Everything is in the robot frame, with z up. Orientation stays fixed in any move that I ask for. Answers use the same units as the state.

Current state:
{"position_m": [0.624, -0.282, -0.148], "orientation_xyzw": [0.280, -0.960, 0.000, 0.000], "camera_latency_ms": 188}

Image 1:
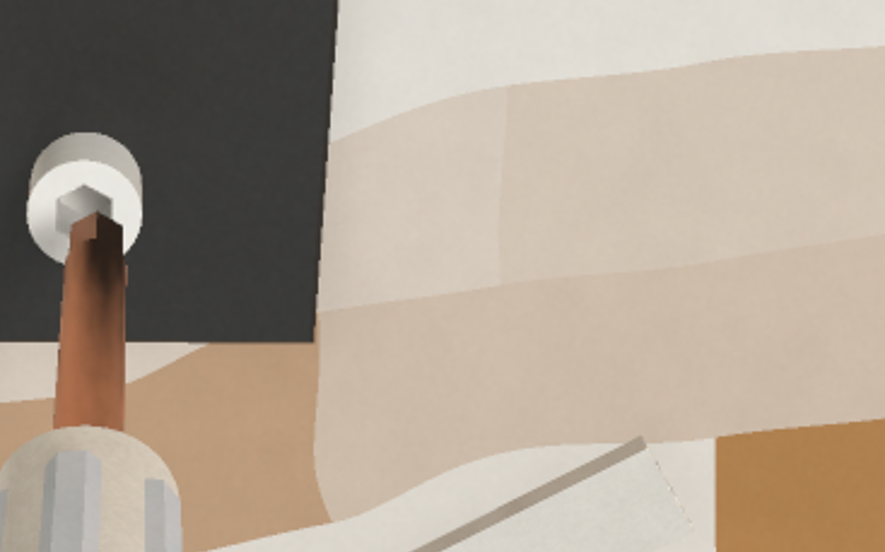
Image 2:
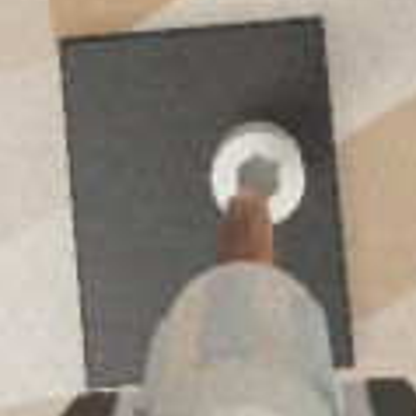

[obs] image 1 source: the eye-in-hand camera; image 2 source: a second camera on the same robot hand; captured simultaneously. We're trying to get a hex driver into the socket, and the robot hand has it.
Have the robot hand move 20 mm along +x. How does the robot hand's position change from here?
[0.020, 0.000, 0.000]
